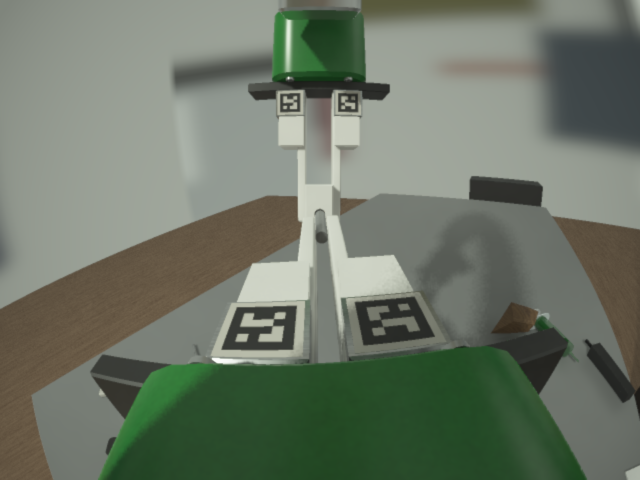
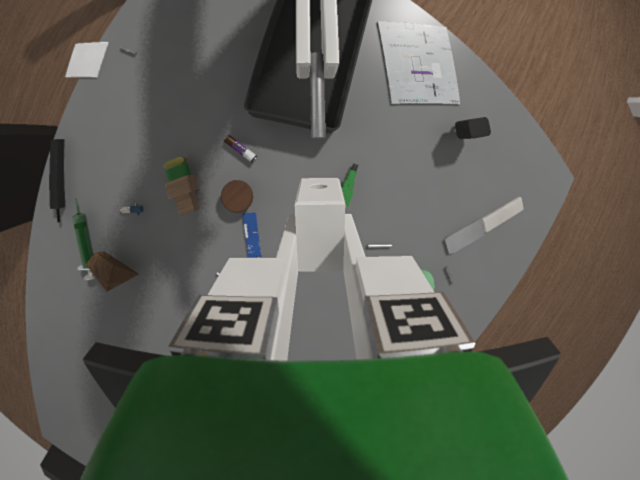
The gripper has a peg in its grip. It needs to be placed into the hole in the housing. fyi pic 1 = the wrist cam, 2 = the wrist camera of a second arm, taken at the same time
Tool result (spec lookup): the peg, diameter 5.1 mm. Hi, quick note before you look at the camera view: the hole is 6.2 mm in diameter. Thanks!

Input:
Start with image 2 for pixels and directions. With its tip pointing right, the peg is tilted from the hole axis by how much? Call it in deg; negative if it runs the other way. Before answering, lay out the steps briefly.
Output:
Tip at (318, 137)
30 mm back along its center line: (316, 59)
If it were straight, that would be at (317, 54)
The difference has a component of 0.6 px left
At about 2.87 px/mm, that's 0.6 / 2.87 = 0.2 mm
Its tail end leans asin(0.2 / 30) = 0° that way
=> 0
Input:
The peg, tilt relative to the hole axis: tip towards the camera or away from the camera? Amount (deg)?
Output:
towards, 13°
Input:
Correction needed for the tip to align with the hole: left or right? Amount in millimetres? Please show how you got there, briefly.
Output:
Tip at (318, 137), hole at (318, 186)
Gap along the axis ≈ 18.4 mm
Pushed straight in, it lands at (318, 186)
Its miss has a component of 0.2 px right
Scale that way ≈ 2.68 px/mm
Offset = 0.2 / 2.68 = 0.1 mm
=> left, 0.1 mm
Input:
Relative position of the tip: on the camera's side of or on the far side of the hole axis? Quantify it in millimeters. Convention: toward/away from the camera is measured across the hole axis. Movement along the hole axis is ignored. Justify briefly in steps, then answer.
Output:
Tip at (318, 137), hole at (318, 186)
Gap along the axis ≈ 18.4 mm
Pushed straight in, it lands at (318, 186)
Its miss has a component of 0.3 px towards the camera
Scale that way ≈ 0.79 px/mm
Offset = 0.3 / 0.79 = 0.4 mm
=> camera's side, 0.4 mm
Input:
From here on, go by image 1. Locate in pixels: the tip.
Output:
(320, 215)
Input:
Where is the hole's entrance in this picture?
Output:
(320, 214)
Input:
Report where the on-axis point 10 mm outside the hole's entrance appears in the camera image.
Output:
(320, 215)
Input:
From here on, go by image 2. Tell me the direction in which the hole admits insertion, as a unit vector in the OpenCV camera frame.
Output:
[0.01, 0.88, 0.47]
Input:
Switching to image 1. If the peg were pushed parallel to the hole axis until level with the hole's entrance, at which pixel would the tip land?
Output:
(319, 213)
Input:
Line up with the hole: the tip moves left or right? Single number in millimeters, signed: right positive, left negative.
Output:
0.1
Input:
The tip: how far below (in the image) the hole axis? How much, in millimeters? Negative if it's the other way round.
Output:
-0.4
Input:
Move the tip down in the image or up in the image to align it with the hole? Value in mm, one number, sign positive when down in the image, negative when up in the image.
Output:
0.4
